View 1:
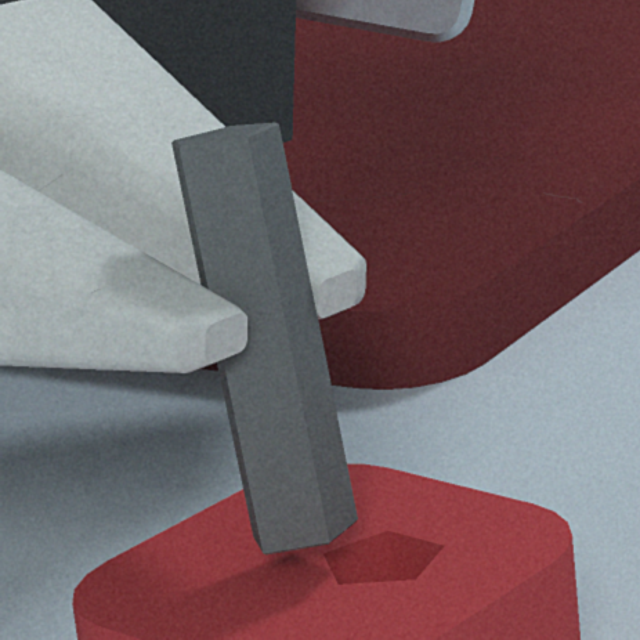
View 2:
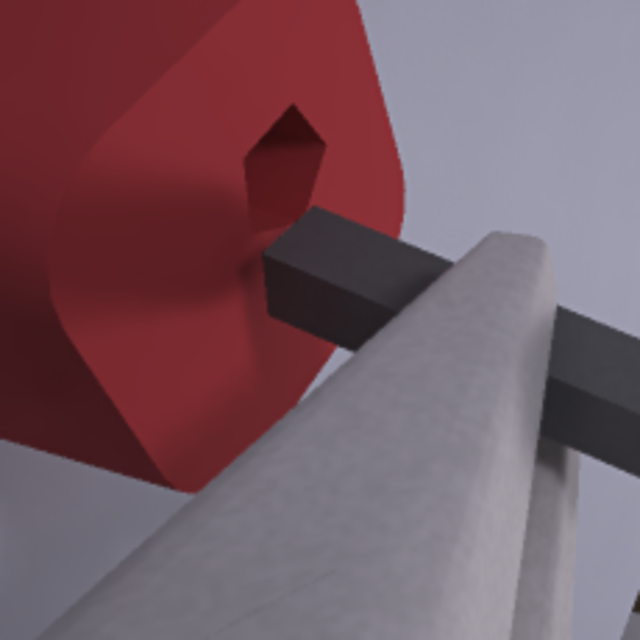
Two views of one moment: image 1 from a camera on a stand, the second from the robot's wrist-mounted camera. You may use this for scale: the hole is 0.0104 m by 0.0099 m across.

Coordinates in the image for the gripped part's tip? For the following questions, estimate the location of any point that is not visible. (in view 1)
[303, 535]
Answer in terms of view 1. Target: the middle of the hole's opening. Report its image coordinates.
[382, 558]
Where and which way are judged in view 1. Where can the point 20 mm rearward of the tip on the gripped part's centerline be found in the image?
[256, 306]
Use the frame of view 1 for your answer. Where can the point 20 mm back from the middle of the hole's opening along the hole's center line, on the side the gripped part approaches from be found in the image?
[359, 337]
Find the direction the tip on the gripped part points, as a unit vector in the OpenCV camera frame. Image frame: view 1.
[0.17, 0.97, 0.15]
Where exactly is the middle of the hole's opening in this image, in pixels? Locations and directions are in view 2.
[284, 172]
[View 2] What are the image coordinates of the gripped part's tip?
[301, 262]
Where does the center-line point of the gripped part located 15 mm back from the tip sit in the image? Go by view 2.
[465, 331]
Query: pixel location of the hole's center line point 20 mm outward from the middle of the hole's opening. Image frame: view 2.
[530, 240]
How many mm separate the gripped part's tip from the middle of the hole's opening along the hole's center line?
2.9 mm
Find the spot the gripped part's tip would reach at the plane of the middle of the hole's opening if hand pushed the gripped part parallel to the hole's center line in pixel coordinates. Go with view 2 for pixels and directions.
[266, 252]
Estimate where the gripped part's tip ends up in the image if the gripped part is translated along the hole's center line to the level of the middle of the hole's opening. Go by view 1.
[307, 567]
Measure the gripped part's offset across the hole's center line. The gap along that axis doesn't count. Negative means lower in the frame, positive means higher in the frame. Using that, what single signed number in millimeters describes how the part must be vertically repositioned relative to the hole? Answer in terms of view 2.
+6.3 mm
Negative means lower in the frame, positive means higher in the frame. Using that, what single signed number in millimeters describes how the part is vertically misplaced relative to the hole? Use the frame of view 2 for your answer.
-6.3 mm
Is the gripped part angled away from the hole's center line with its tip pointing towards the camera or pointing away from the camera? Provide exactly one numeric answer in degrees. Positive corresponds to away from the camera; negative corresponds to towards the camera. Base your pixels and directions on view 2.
7
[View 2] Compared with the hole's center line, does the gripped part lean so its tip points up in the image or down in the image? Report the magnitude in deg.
6° up
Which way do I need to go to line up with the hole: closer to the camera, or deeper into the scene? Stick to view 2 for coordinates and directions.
Closer to the camera.
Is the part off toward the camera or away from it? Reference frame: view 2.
away
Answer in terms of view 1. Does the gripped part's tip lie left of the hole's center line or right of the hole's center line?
left
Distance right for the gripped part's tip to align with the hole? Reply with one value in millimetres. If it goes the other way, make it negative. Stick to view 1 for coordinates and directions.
6.3
